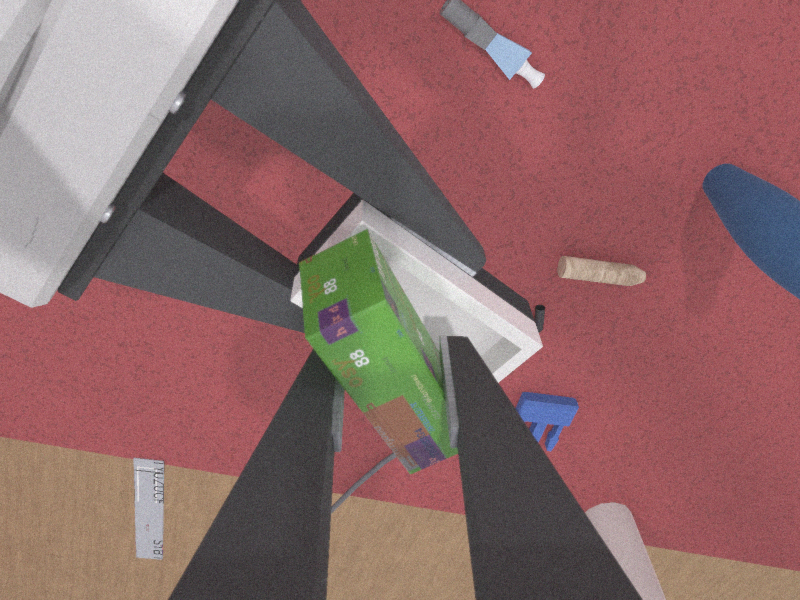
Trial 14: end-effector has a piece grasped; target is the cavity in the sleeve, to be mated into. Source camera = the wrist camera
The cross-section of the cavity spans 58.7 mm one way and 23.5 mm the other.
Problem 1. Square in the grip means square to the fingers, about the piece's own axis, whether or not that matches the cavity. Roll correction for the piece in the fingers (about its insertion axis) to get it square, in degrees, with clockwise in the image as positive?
24°
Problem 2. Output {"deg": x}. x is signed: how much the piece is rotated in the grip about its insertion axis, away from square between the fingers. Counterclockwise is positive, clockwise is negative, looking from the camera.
{"deg": 24}
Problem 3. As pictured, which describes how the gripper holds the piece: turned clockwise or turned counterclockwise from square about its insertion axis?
It's held turned counterclockwise from square.
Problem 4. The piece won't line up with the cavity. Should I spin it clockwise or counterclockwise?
Spin it 25° counterclockwise.
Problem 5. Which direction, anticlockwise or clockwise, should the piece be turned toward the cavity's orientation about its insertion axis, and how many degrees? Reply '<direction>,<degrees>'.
anticlockwise,25
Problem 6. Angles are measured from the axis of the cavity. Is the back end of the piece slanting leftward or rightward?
It slants rightward.
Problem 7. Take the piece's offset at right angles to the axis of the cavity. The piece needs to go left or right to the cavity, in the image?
Right
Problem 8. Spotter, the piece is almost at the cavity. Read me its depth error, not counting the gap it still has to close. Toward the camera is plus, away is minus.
+9 mm
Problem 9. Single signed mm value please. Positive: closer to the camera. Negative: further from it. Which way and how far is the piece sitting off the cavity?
9
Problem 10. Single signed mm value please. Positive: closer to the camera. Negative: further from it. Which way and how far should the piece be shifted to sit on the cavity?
-9
